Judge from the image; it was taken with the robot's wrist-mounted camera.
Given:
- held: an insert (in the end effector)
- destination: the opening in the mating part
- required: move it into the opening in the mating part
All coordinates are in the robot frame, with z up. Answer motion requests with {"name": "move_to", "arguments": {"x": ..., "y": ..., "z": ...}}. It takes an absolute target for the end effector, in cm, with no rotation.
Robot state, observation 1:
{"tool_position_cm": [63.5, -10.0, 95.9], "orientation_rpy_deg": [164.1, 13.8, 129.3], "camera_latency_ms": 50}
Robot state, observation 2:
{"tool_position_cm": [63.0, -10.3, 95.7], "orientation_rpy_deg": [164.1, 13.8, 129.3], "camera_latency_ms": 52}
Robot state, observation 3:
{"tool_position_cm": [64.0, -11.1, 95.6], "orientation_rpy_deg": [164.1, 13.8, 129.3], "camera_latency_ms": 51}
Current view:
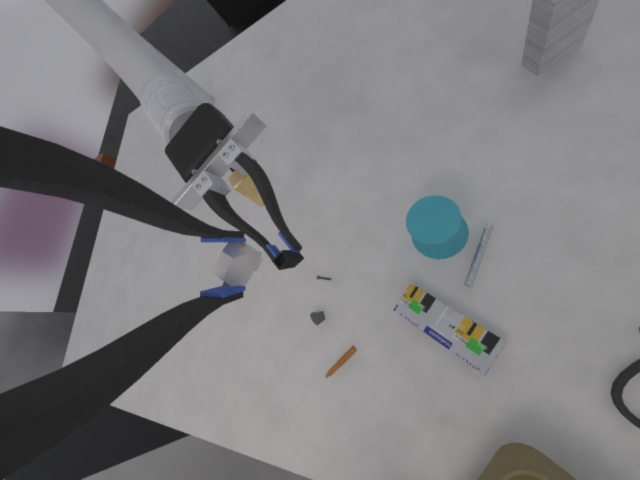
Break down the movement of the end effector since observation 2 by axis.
[1.0, -0.8, -0.1]
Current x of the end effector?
64.0 cm
